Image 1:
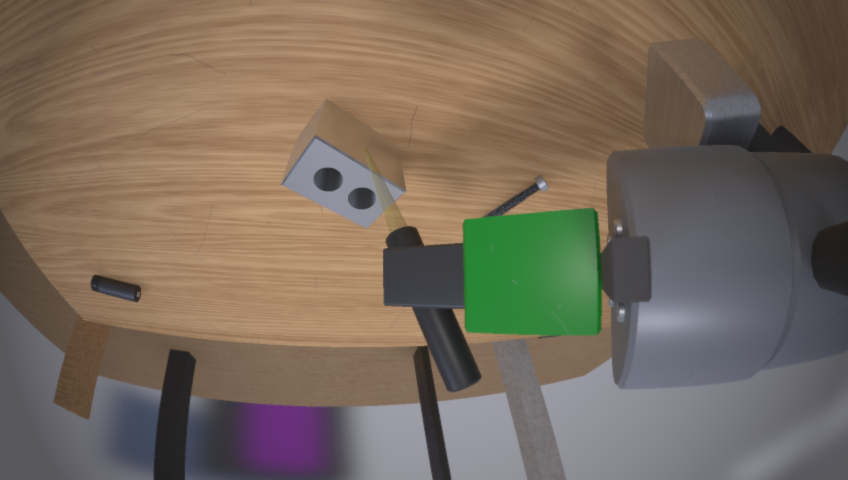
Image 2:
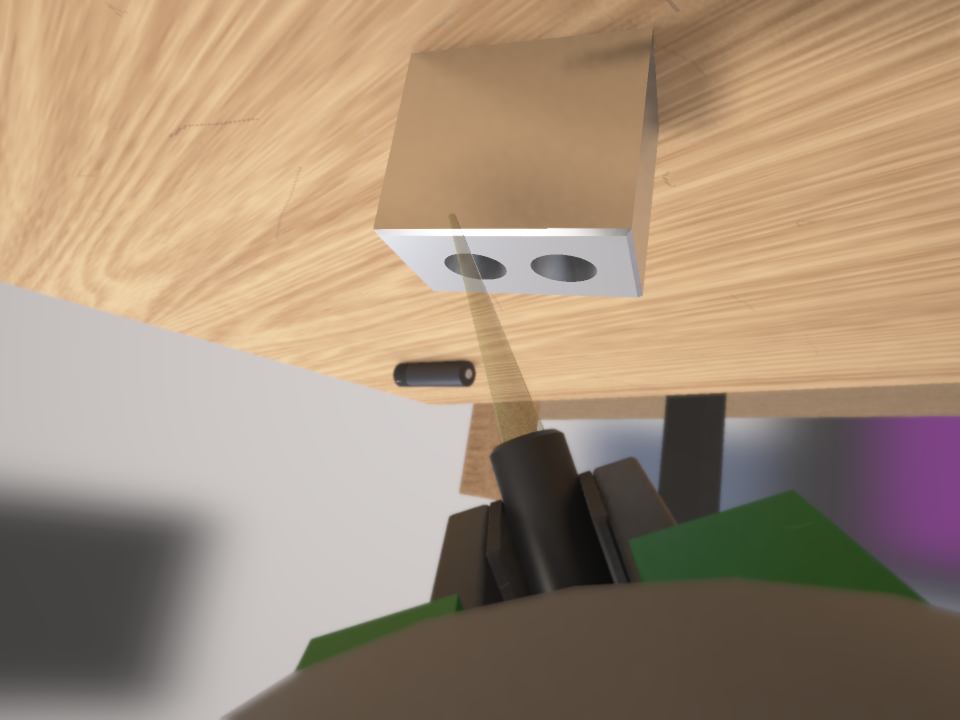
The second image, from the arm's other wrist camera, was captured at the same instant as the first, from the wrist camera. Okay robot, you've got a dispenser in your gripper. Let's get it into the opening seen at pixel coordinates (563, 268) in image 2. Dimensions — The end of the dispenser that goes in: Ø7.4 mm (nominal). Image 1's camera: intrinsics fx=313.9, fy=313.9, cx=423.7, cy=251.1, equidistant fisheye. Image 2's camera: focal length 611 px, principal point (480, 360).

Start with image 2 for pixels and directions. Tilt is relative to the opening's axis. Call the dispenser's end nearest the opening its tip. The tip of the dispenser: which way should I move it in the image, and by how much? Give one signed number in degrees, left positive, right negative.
-25.6°
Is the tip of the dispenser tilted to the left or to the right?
The tip is tilted to the left.
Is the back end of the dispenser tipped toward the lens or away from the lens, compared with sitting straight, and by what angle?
Toward the lens, 4.1°
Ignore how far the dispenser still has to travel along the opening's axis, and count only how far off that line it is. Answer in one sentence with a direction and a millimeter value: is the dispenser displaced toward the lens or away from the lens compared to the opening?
It is displaced 18 mm toward the lens.
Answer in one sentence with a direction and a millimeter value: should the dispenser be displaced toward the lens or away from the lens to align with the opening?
It should be displaced 18 mm away from the lens.
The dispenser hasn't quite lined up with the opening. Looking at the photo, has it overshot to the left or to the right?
It has overshot to the left.
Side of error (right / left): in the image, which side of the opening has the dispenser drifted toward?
Left
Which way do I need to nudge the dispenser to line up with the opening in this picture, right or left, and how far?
Right, 24 mm
